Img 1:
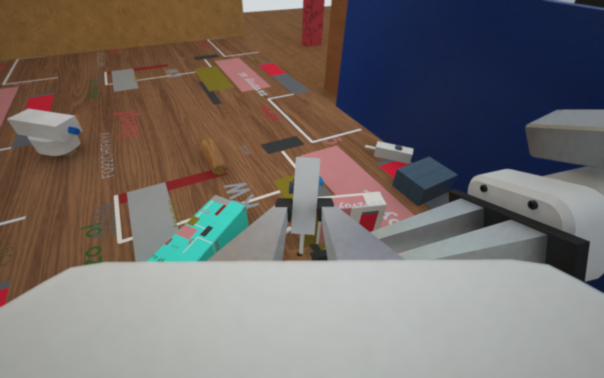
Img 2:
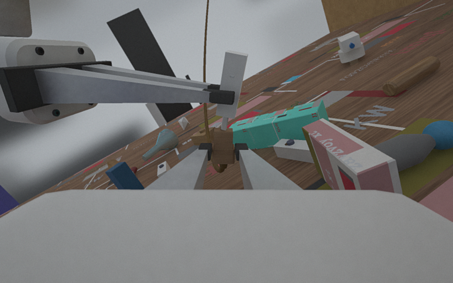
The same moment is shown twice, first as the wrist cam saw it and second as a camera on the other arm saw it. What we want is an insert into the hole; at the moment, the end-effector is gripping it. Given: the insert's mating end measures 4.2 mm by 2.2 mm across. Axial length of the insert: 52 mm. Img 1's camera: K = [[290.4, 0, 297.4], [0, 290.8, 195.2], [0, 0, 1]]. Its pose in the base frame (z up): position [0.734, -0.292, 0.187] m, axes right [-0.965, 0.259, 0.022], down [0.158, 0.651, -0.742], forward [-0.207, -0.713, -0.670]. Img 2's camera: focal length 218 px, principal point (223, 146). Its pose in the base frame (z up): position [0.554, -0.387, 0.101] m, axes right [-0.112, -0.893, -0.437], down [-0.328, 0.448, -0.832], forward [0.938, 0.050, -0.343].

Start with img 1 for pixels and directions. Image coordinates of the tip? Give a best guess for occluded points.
(301, 252)
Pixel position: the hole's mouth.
(299, 254)
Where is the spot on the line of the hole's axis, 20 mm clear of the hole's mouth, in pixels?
(295, 219)
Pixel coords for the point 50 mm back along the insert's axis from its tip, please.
(307, 160)
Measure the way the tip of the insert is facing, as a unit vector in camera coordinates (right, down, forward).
[-0.07, 0.99, 0.11]
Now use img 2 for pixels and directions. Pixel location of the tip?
(223, 129)
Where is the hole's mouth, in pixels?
(223, 129)
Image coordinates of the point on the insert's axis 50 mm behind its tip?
(236, 55)
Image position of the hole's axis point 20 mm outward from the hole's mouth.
(223, 101)
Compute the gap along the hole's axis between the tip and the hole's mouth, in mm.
1 mm
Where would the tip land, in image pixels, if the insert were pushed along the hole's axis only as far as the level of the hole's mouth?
(223, 130)
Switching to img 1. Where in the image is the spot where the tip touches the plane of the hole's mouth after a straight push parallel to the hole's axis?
(301, 253)
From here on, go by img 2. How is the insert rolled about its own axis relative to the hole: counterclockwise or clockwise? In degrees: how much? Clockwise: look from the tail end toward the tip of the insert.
Unclear from this view: probably between 35° clockwise and 6° counterclockwise. I'd look again from closer, or from another side.
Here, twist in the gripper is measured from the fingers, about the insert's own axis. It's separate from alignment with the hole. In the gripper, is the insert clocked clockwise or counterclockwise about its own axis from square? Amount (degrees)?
Can't tell exactly from this view: probably between 13° clockwise and 28° counterclockwise. I'd look again from closer, or from another side.
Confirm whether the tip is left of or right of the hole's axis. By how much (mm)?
0 mm
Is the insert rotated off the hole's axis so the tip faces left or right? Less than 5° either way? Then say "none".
Left
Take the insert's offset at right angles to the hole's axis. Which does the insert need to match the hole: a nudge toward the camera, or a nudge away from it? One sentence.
It needs a nudge away from the camera.
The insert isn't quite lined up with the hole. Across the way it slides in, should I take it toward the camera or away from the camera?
away
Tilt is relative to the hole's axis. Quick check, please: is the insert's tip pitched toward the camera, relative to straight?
No
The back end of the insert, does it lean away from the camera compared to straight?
No
